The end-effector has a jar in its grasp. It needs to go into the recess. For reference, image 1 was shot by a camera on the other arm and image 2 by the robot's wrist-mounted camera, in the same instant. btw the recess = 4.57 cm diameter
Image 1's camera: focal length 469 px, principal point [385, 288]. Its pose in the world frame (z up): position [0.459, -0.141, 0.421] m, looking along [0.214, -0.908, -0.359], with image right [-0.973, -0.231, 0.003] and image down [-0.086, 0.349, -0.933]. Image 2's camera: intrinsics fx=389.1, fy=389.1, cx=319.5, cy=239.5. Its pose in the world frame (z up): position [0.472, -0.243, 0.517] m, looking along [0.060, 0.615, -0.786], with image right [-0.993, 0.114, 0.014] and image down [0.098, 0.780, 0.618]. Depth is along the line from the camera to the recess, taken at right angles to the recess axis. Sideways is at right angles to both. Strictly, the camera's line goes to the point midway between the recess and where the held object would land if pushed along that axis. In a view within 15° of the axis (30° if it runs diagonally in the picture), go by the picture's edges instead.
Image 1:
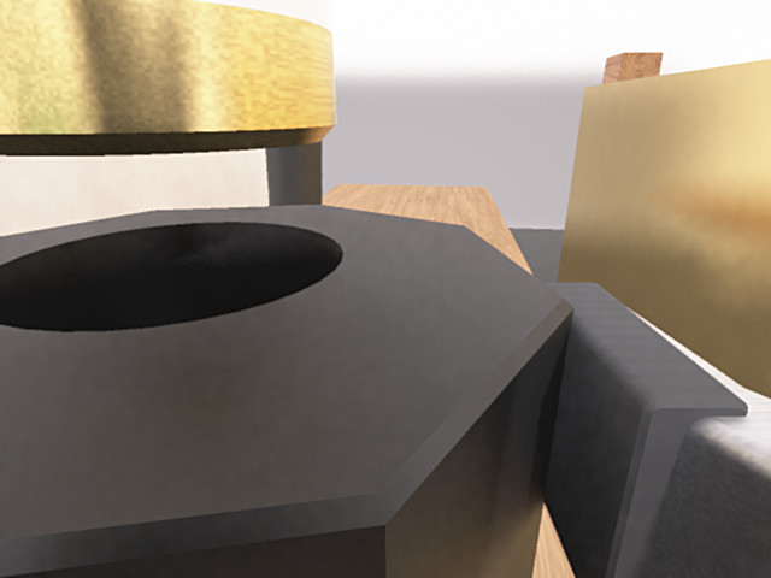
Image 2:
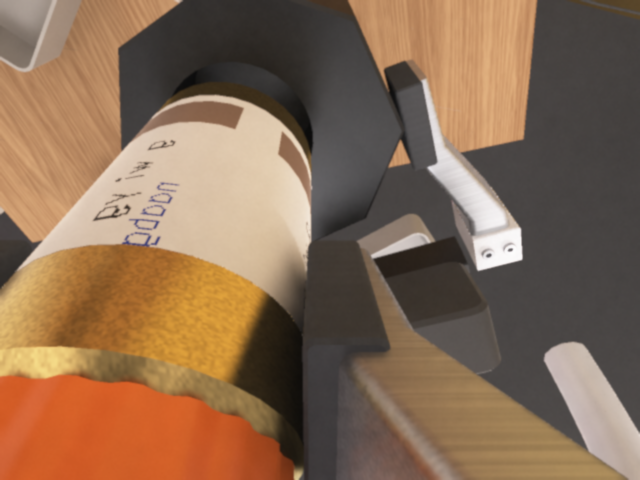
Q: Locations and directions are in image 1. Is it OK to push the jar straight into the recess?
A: Yes. It's lined up and straight, so push it straight in.
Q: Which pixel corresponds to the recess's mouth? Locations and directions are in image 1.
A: [178, 258]
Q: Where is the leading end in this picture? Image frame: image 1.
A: [162, 141]
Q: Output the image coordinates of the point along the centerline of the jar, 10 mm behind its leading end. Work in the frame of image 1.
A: [147, 54]
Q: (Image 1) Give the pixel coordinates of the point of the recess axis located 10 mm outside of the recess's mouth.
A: [165, 185]
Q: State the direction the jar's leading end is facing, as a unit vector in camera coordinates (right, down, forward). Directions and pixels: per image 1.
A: [0.00, 0.93, 0.36]
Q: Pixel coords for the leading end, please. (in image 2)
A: [232, 161]
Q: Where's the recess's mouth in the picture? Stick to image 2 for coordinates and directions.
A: [240, 139]
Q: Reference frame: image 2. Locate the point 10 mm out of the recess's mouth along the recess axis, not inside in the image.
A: [235, 153]
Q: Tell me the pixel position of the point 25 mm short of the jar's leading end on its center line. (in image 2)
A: [214, 210]
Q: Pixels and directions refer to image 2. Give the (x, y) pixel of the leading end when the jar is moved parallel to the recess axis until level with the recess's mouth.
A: [241, 138]
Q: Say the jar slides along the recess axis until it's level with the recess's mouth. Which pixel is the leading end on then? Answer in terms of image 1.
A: [181, 258]
